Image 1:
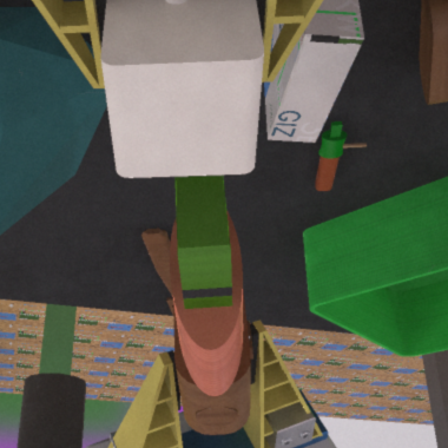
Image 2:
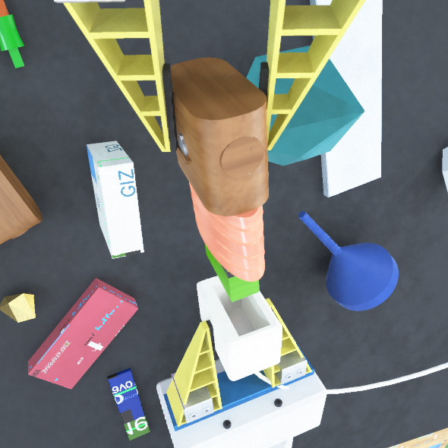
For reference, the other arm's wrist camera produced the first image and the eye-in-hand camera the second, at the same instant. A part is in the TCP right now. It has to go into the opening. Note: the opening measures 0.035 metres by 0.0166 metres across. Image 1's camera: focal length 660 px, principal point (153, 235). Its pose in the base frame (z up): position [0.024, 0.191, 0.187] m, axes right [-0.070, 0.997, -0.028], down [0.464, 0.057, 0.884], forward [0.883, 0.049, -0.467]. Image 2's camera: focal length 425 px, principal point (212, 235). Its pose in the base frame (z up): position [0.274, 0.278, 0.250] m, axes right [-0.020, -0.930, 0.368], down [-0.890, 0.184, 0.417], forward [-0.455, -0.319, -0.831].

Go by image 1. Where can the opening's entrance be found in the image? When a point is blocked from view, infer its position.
(180, 117)

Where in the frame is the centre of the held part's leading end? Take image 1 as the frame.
(200, 202)

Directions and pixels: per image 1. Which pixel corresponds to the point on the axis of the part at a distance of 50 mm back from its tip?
(209, 310)

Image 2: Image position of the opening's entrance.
(239, 304)

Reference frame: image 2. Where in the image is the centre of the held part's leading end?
(231, 274)

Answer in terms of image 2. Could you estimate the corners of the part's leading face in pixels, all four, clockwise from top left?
(207, 257), (231, 249), (258, 292), (231, 302)

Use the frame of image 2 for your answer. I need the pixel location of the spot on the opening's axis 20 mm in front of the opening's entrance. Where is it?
(239, 277)

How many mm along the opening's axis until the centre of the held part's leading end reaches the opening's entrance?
26.3 mm

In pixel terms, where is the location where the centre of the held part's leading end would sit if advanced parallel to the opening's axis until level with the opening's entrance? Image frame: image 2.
(233, 310)

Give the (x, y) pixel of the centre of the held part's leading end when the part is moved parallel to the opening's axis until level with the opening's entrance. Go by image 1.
(200, 123)

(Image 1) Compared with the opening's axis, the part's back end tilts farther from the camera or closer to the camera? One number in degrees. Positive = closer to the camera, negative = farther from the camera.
0

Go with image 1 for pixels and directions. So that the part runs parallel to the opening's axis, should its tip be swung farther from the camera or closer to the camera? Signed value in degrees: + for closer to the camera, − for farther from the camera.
0

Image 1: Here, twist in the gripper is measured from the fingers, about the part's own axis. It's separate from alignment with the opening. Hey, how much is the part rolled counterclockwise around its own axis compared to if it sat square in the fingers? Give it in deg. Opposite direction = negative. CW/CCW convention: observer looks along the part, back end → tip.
21

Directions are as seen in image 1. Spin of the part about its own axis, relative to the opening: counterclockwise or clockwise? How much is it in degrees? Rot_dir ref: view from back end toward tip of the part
Clockwise, 1°

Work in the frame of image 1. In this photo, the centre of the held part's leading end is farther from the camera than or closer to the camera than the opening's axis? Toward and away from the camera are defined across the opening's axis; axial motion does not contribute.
Closer

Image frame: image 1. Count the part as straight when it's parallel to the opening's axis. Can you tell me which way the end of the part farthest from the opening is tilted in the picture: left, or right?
Right

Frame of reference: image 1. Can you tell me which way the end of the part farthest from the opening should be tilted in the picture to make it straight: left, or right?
Left

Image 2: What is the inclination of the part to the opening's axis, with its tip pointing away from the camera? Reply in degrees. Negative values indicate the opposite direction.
1

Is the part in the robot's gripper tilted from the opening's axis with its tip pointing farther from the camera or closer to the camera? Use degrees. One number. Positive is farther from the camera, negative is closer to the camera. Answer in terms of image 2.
1

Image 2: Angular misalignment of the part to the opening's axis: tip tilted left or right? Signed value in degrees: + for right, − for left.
3

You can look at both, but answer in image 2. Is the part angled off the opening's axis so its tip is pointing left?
No

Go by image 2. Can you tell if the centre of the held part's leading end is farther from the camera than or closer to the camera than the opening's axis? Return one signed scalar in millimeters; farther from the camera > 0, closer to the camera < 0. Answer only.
-3.9
